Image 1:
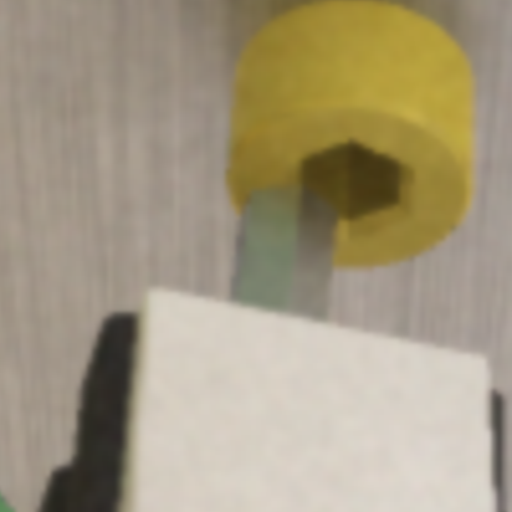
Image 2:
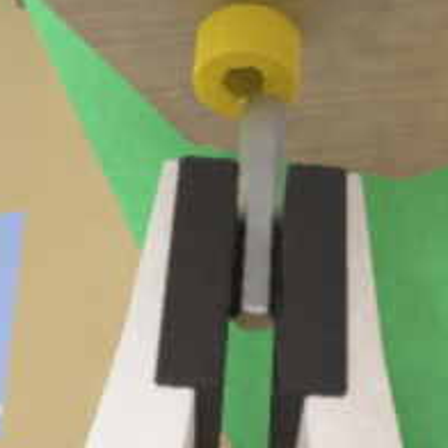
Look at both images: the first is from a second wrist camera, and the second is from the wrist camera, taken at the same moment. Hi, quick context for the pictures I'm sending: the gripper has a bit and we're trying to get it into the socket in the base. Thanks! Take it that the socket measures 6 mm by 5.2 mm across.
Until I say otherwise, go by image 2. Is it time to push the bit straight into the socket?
Not yet. Turn the bit 14 deg counterclockwise, as seen from its back end. Shift the bit 0.2 cm left and 0.3 cm toward the camera. Then slide it straight in.
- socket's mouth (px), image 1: (349, 190)
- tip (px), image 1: (288, 213)
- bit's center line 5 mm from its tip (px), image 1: (280, 286)
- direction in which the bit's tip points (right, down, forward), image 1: [0.05, -0.78, 0.62]
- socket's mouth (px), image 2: (245, 86)
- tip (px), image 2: (264, 104)
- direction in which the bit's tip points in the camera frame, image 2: [0.01, -0.81, 0.58]
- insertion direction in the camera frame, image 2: [0.01, -0.79, 0.61]
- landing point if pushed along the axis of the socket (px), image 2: (264, 102)
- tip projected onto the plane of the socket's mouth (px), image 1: (288, 210)
